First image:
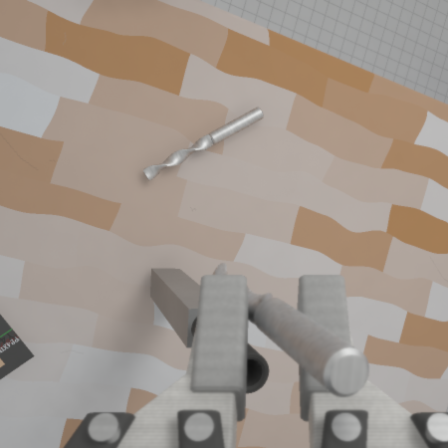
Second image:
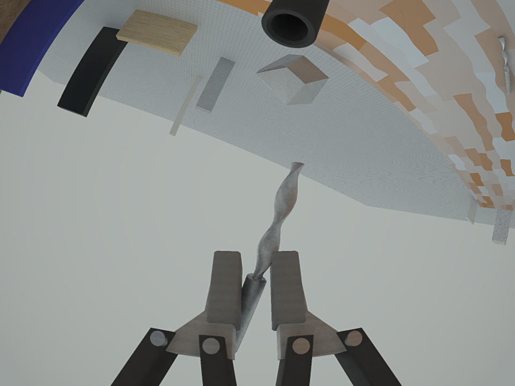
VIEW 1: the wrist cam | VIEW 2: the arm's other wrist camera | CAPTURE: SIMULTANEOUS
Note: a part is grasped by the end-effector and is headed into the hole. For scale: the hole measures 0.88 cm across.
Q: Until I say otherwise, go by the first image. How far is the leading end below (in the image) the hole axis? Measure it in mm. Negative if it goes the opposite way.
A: -36

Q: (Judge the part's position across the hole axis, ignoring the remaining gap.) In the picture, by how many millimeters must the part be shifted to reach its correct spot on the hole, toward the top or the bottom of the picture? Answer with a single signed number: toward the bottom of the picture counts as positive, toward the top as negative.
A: +36 mm

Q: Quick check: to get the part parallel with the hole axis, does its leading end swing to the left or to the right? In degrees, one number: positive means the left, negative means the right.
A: 1

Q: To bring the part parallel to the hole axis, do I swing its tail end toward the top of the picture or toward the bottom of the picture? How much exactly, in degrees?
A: 1° up

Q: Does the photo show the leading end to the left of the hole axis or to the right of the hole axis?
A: left
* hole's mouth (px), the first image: (249, 373)
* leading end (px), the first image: (218, 275)
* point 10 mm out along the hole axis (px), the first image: (260, 384)
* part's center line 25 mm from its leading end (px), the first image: (246, 296)
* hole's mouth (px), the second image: (288, 30)
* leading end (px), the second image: (297, 163)
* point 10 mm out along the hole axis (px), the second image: (274, 59)
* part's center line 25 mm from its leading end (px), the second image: (273, 233)
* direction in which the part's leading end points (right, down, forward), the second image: [0.33, -0.94, 0.06]
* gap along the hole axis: 21 mm
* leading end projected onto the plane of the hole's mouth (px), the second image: (314, 112)
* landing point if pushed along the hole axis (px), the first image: (200, 263)
